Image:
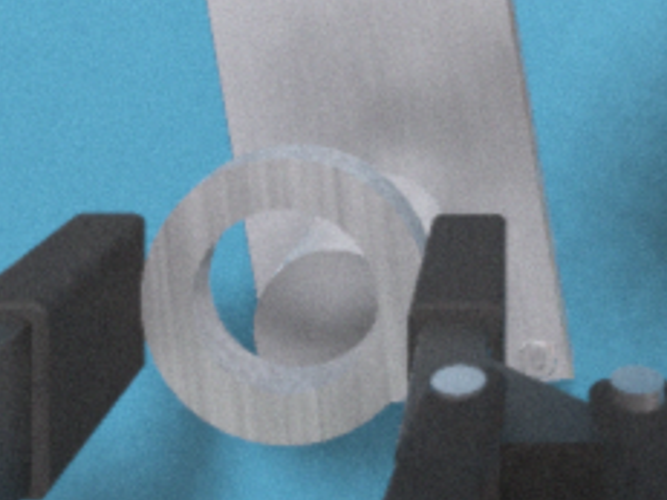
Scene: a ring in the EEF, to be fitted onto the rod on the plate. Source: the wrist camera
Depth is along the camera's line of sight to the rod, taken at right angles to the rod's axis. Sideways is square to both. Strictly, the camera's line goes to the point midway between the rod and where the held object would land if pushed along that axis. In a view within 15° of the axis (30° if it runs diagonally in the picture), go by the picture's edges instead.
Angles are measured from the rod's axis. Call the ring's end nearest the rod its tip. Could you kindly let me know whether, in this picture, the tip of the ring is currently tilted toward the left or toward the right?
The tip is tilted toward the left.

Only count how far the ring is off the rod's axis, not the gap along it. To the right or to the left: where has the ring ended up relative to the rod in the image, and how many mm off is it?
To the left, 7.9 mm

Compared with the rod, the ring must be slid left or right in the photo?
Right

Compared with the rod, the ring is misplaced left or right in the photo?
Left

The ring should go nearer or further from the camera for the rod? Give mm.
Further, 7.4 mm.
